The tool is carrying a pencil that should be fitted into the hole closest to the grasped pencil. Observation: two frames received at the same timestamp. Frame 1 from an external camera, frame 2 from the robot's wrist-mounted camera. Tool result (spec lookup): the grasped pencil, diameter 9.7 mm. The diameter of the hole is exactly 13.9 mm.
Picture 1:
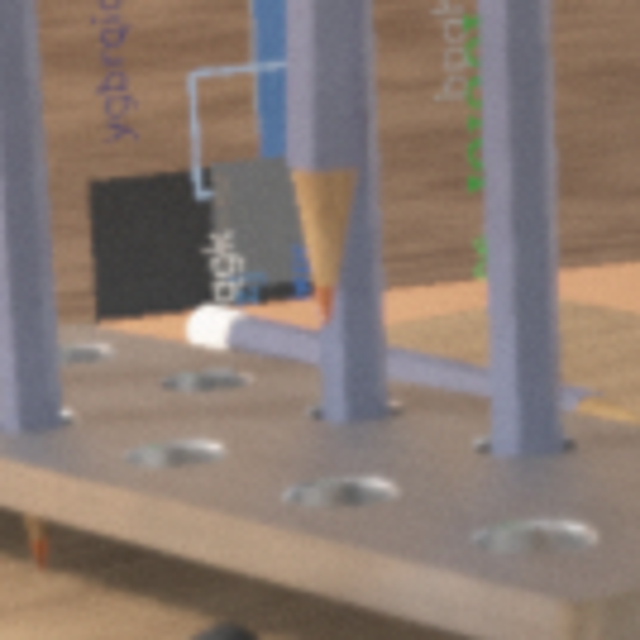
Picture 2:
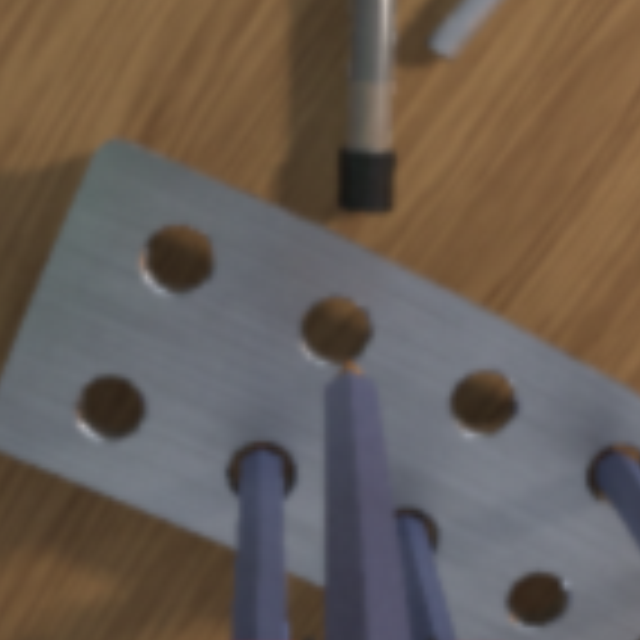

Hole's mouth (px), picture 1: (340,492)
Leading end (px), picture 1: (326,324)
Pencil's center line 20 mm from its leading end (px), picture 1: (325,171)
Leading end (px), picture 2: (348,363)
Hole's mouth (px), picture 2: (336,331)
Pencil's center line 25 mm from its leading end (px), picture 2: (351,405)
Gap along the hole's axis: 22.5 mm
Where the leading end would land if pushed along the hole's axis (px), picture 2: (341,332)
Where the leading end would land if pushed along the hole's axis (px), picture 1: (333,492)
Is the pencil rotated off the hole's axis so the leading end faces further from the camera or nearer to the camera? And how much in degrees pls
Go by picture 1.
Further, 1°
